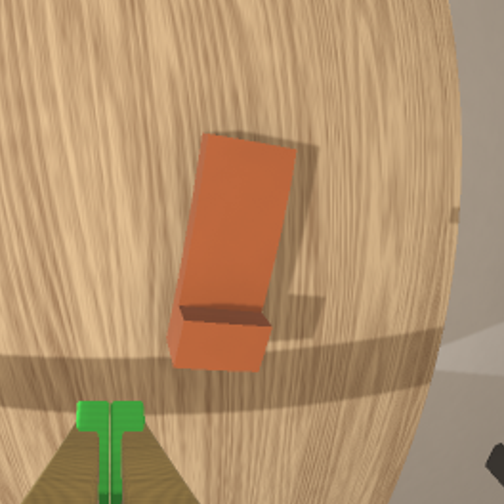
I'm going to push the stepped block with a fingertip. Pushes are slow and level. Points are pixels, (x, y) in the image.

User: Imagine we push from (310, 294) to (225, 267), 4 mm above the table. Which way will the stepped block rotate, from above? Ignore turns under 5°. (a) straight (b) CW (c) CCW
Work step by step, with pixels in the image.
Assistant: In the image, it goes mostly left.
The center of mass is at (227, 271). Projected to the push's height, it's at (224, 266).
The push's line passes through the center of mass.
Pushing left, through the center of mass, slides it with almost no turn.
Answer: a
